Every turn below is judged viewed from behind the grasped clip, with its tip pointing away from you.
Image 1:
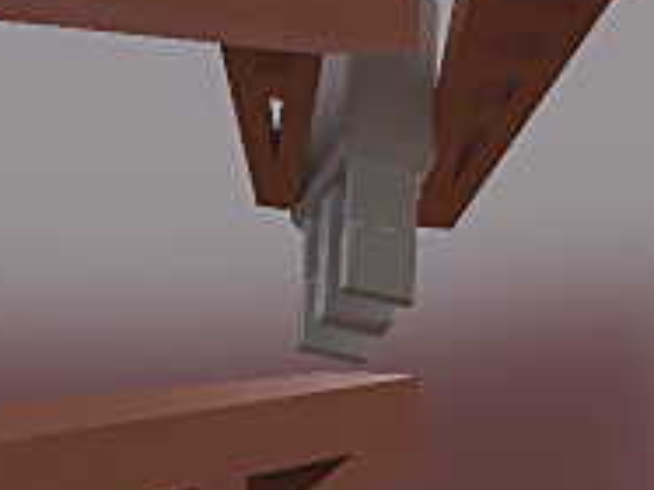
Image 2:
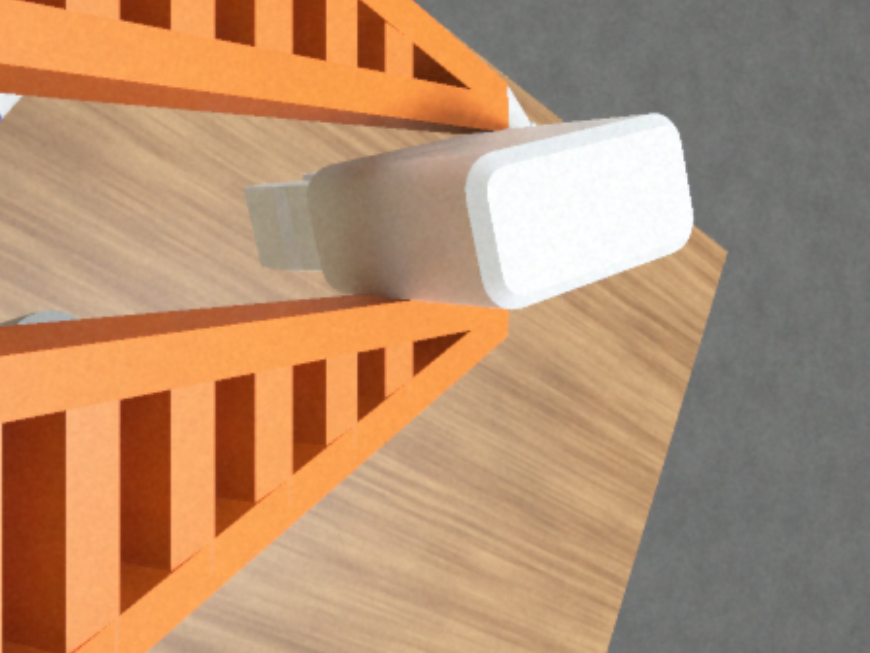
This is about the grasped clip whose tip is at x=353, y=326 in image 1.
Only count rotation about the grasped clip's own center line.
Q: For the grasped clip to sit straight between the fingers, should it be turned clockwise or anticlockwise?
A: clockwise
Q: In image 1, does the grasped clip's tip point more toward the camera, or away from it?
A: toward
